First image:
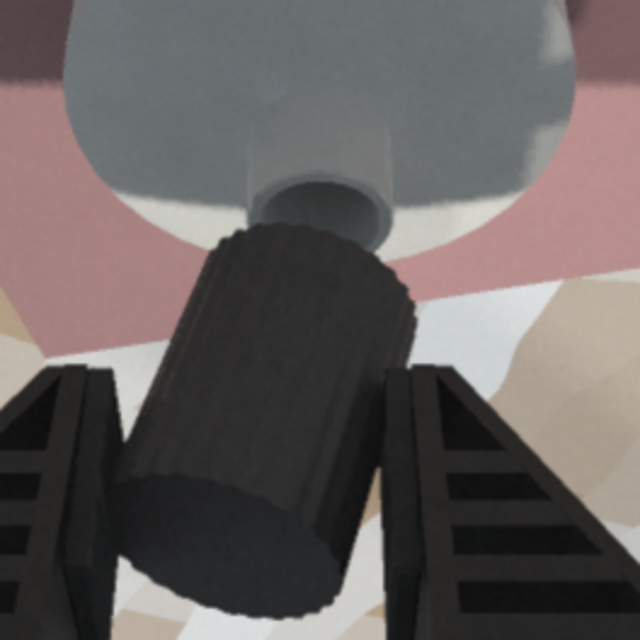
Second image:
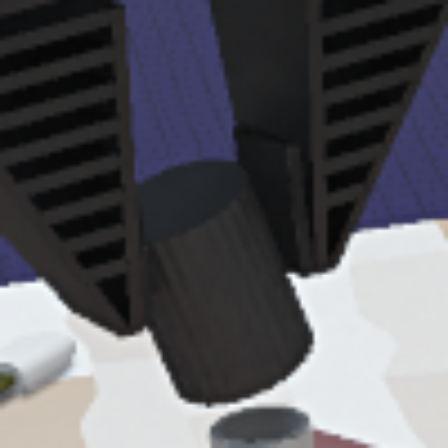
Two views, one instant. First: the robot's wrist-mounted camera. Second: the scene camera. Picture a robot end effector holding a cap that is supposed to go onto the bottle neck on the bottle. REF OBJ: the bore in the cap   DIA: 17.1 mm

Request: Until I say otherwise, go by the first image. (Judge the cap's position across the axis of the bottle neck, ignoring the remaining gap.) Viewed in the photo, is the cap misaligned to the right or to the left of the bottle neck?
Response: Left
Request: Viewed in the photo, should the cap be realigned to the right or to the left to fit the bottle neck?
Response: Right
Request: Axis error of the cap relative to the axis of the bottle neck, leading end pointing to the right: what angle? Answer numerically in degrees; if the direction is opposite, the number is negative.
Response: 15.7
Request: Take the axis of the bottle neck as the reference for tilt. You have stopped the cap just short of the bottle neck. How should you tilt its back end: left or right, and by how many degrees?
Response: Right, 15.7°
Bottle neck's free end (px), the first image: [320, 223]
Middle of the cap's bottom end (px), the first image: [309, 300]
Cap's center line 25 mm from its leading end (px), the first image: [234, 505]
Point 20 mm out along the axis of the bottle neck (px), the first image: [320, 374]
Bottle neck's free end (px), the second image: [259, 425]
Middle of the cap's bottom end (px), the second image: [244, 362]
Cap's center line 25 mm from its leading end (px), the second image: [186, 227]
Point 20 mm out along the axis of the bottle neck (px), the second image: [244, 305]
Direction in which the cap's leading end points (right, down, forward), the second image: [0.34, 0.80, 0.50]
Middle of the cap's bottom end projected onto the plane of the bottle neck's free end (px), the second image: [252, 427]
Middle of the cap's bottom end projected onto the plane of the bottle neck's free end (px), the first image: [309, 222]
